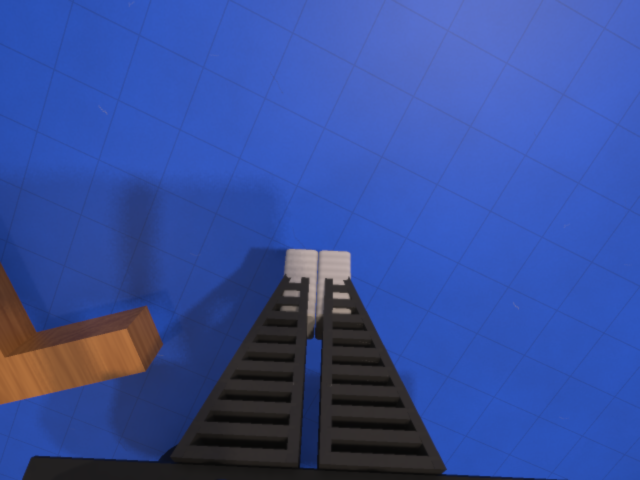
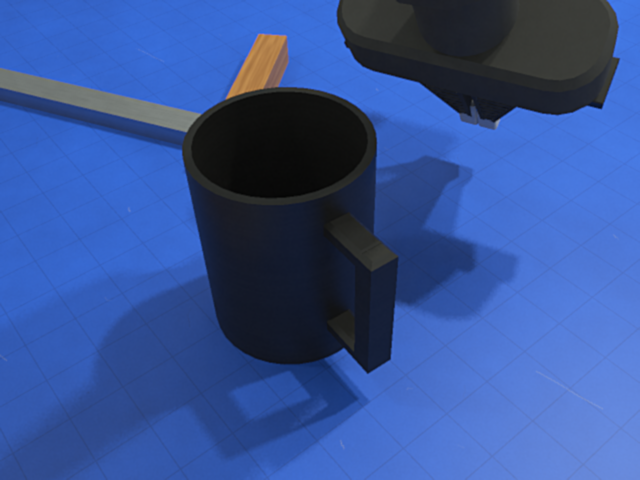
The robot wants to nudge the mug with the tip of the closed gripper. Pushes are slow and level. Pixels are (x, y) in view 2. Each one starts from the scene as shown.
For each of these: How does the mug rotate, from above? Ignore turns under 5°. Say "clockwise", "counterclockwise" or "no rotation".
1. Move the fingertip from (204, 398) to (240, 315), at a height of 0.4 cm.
clockwise
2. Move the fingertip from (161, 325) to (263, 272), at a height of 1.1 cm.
clockwise
